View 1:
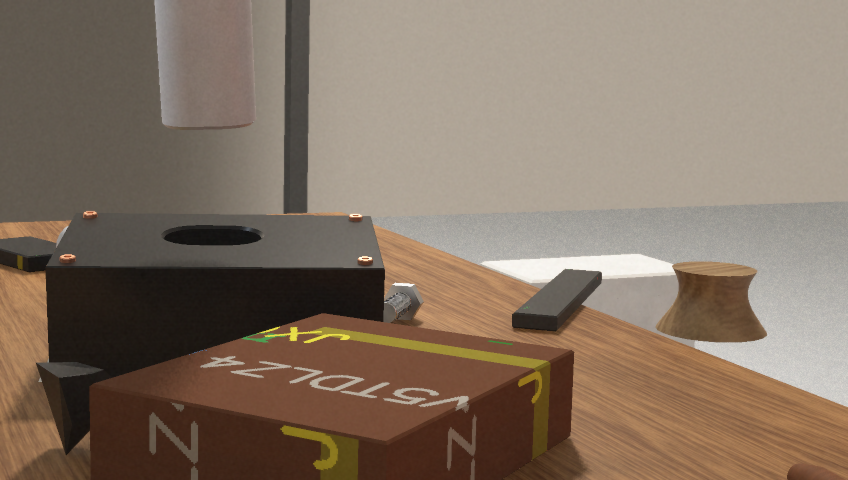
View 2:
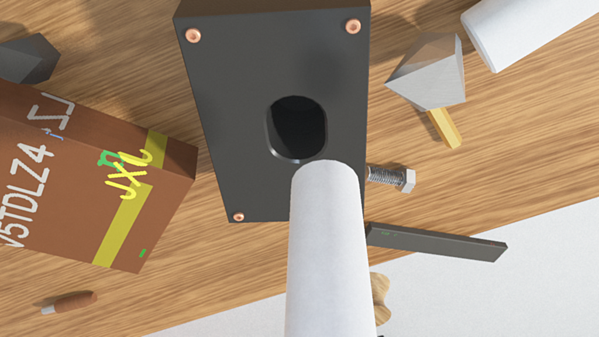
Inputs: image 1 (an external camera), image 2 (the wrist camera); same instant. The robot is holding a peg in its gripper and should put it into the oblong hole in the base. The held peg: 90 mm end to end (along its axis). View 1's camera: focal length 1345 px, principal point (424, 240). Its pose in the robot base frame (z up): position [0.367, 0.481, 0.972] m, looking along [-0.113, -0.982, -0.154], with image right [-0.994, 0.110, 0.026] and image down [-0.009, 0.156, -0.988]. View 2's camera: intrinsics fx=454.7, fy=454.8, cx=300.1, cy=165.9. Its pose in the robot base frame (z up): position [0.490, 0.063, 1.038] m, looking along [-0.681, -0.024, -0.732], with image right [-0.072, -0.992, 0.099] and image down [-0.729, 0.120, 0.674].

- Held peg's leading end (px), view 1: (209, 124)
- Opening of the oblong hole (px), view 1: (212, 235)
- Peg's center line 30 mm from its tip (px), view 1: (204, 28)
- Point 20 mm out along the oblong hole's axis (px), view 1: (212, 172)
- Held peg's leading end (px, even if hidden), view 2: (325, 193)
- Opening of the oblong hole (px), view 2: (296, 131)
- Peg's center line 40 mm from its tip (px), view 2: (328, 306)
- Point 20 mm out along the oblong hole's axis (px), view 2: (294, 168)
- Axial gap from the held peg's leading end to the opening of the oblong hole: 33.4 mm
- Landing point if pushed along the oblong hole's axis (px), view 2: (323, 127)
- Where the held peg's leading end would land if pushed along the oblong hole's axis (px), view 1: (209, 226)
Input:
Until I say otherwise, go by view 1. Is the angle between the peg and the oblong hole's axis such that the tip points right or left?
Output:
Right
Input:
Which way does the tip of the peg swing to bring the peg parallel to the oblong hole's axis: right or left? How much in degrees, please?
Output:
Left, 3 degrees
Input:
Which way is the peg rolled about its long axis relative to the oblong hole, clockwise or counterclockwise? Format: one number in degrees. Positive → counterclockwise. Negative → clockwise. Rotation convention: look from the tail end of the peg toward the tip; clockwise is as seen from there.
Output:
-1
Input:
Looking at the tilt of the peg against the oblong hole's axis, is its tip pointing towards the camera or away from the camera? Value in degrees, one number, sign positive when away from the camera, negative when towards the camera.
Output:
-1
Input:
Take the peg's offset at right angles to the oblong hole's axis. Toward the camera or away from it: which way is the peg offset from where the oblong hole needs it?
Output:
Away
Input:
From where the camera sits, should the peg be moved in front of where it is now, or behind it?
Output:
in front
